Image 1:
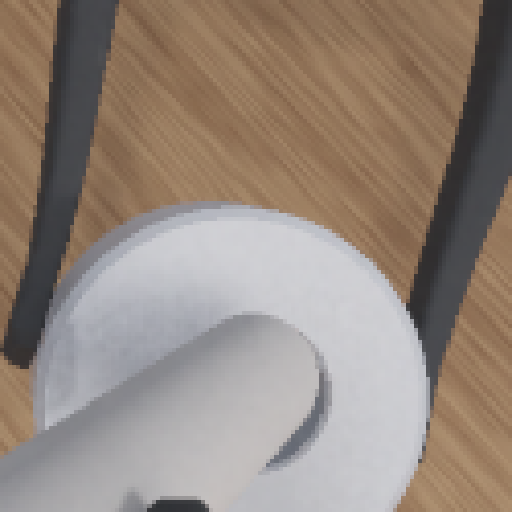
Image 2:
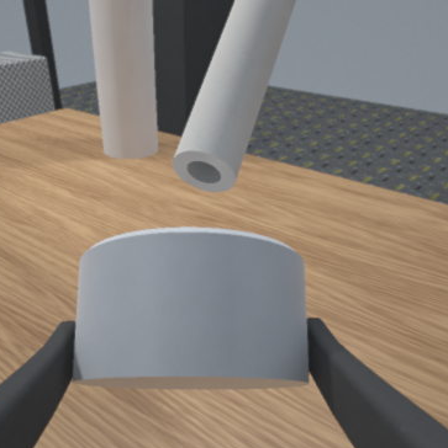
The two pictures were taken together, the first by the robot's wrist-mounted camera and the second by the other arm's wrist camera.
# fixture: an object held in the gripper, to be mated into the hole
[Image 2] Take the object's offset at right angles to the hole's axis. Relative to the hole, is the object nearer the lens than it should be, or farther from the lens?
Nearer
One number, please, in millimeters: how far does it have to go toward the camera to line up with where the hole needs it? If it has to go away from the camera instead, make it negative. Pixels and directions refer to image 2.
-4.4 mm
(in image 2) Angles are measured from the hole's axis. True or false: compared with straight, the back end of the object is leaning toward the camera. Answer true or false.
false
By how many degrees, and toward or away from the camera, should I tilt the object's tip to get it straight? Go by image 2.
7 degrees, away from the camera.
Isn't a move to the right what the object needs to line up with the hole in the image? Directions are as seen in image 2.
No
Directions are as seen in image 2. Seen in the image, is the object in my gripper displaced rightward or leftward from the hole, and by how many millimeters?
Rightward, 4.8 mm
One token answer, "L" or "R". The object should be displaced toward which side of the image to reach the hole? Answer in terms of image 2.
L
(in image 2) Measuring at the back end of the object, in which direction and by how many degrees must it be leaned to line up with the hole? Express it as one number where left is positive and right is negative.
+17°
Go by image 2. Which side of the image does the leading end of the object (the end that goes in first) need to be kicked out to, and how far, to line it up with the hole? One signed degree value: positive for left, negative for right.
-17°
